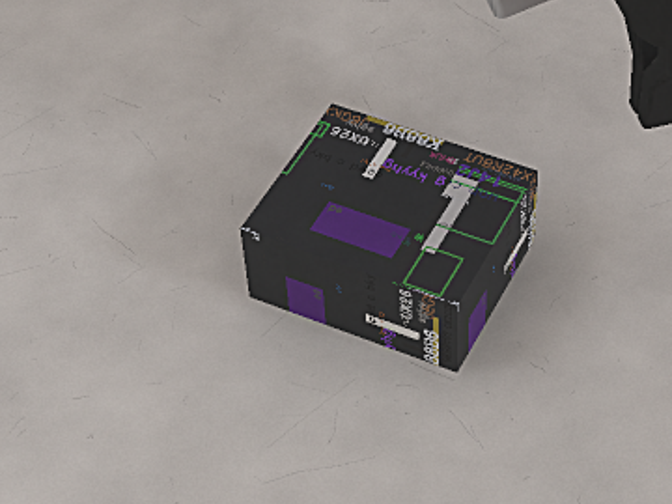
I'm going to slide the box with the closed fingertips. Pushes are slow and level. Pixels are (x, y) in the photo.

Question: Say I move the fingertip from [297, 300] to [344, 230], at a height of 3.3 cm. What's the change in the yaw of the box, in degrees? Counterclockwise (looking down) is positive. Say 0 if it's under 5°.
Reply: -13
